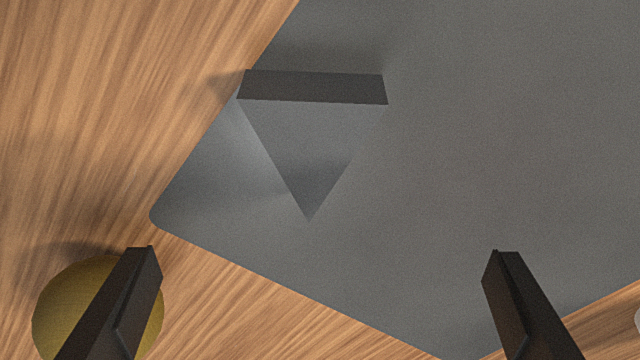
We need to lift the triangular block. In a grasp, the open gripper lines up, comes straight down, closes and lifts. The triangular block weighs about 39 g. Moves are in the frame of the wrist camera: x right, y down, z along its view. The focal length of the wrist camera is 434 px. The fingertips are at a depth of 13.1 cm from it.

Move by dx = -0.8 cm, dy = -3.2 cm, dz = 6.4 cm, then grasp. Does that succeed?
Yes.

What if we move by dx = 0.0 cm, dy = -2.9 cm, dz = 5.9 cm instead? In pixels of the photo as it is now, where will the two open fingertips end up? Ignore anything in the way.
(208, 170) and (434, 173)
